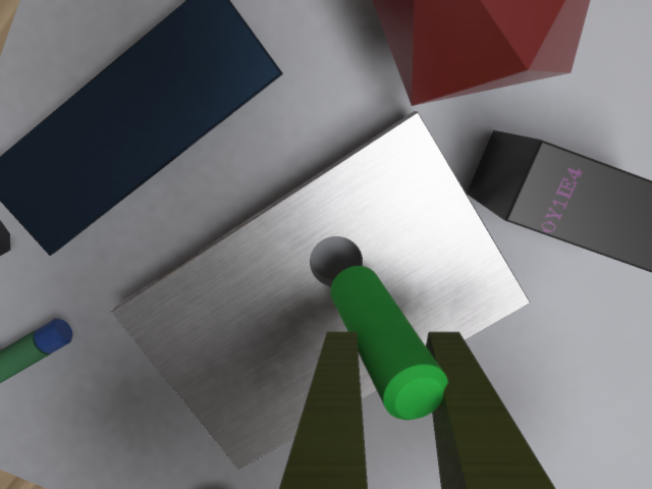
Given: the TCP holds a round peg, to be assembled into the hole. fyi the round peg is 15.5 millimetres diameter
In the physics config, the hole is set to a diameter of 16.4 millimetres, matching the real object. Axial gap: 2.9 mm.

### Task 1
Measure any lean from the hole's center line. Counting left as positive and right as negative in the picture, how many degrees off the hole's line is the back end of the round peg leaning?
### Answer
-12°
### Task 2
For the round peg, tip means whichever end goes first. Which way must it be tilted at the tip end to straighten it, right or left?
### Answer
right
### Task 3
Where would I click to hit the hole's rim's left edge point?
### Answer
x=309, y=264
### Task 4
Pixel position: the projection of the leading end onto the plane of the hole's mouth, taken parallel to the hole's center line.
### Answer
x=353, y=282
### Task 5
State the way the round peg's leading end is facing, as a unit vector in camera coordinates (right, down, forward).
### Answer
[-0.23, -0.41, 0.88]
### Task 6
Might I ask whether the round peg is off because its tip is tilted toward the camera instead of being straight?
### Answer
Yes
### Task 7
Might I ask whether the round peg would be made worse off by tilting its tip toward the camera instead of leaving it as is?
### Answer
Yes
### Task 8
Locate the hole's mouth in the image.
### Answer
x=336, y=261
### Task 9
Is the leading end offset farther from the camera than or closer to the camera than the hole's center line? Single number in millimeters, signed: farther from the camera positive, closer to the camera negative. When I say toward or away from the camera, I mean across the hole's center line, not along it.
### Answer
+7.2
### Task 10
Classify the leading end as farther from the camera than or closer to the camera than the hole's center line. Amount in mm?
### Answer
7.2 mm farther
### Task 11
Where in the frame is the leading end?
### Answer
x=353, y=285
